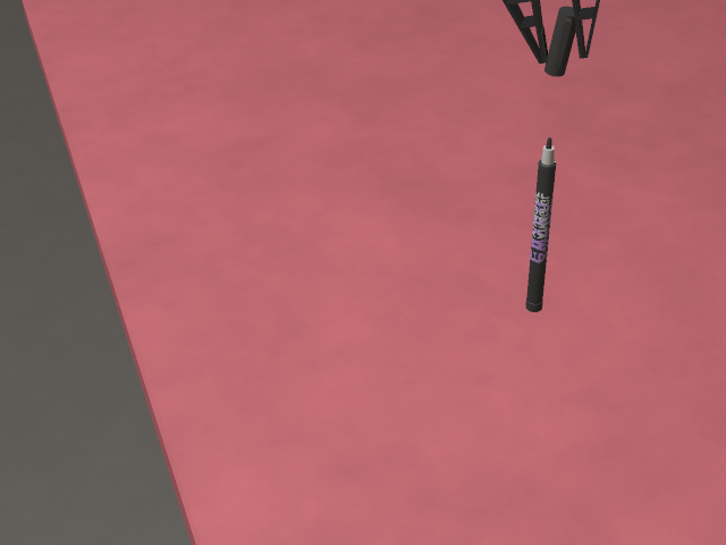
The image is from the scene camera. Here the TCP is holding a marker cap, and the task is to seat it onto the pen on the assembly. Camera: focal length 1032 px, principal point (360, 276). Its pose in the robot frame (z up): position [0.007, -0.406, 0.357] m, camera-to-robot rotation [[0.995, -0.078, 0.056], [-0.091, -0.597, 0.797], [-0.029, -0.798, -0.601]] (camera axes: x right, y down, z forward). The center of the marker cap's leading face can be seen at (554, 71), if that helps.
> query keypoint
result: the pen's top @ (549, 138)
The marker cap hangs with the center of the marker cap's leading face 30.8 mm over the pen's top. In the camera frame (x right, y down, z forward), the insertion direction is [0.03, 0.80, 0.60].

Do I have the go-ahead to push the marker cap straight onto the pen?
No. Swing the marker cap's upper end 8.0° to the left and 2.3° away from the viewer, pivoting on its leading end. Shift the marker cap 1 mm to the right and 9 mm toward the viewer. Then slide it straight on.
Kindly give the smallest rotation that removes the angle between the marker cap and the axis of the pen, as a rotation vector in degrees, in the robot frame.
[-4, -7, 0]
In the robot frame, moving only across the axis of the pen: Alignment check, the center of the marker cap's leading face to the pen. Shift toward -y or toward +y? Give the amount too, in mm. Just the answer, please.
-y, 9 mm
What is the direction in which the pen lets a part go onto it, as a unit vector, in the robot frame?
[0.00, 0.00, -1.00]
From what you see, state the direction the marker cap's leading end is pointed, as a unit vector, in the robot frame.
[-0.12, 0.08, -0.99]
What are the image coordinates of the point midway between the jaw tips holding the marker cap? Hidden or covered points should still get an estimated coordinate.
(563, 58)
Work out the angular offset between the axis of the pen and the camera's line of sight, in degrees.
60.8°
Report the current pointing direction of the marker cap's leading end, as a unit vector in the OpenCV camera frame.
[-0.10, 0.75, 0.65]
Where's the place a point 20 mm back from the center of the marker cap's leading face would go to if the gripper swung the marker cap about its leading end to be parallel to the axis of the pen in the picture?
(558, 32)
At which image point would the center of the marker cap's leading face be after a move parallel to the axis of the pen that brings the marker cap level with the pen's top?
(549, 129)
